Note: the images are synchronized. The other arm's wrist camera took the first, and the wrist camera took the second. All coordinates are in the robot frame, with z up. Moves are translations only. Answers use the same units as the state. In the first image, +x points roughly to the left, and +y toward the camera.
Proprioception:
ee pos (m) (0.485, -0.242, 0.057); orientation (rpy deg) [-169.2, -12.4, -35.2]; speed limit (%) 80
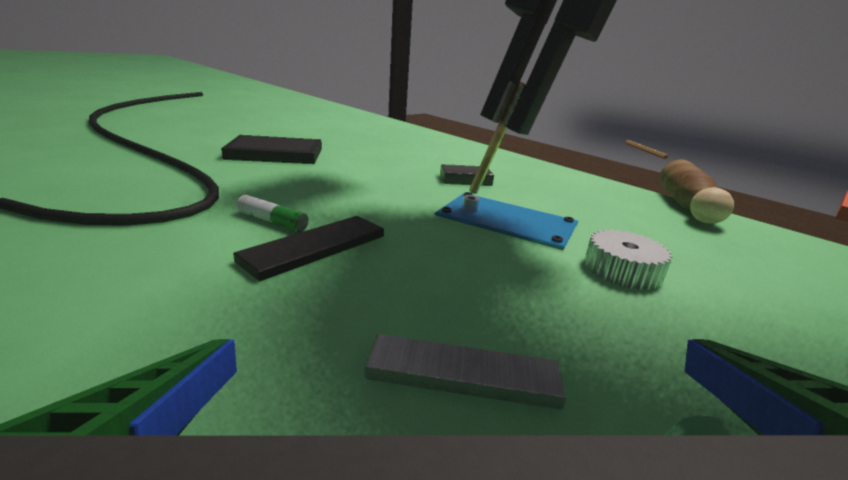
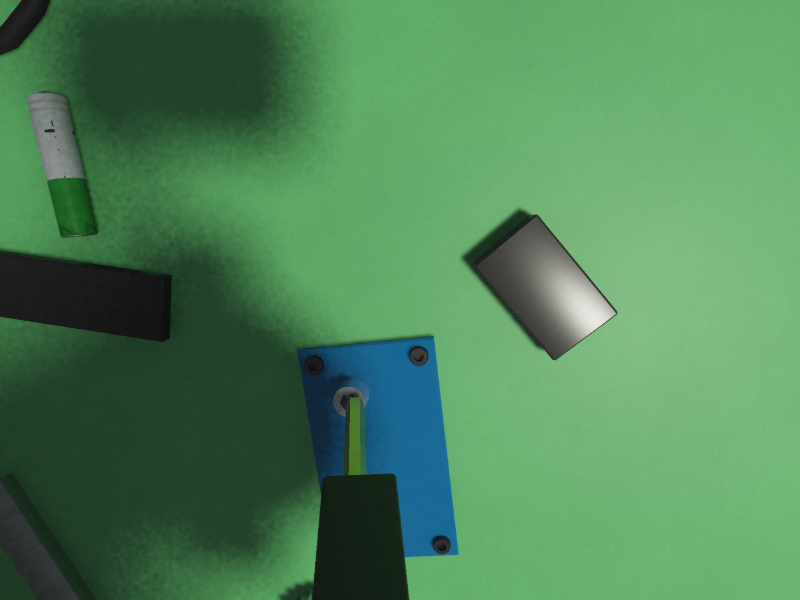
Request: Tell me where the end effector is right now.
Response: (0.485, -0.242, 0.057)
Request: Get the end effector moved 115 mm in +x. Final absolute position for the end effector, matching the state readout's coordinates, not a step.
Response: (0.600, -0.242, 0.057)
